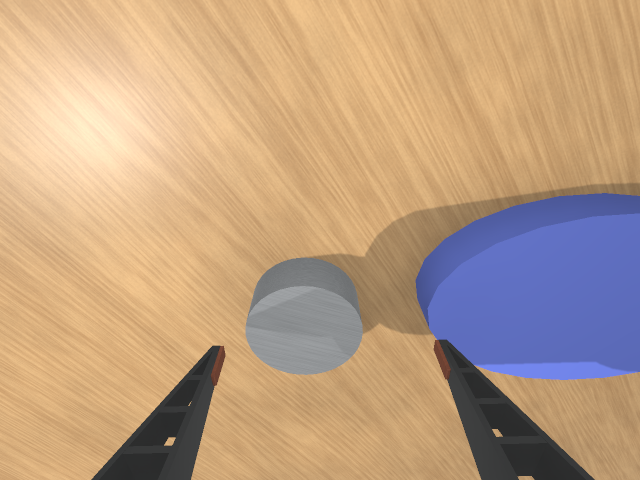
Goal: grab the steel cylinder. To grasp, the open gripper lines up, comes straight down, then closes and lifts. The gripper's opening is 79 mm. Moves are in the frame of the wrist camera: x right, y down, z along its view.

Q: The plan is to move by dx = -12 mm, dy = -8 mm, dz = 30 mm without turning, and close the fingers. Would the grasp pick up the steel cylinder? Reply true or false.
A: true

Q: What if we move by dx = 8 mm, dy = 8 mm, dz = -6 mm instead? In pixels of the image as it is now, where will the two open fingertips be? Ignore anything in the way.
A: (242, 377) and (461, 371)

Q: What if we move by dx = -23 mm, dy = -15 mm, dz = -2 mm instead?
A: (162, 310) and (375, 304)

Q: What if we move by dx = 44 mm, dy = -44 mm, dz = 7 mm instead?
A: (340, 234) and (538, 228)

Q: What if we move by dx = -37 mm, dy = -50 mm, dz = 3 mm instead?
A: (131, 218) and (336, 212)

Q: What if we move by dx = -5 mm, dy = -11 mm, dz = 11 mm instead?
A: (219, 314) and (412, 308)

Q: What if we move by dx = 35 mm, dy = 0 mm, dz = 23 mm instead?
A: (317, 333) and (495, 328)

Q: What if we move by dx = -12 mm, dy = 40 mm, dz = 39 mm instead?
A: (222, 406) and (383, 402)
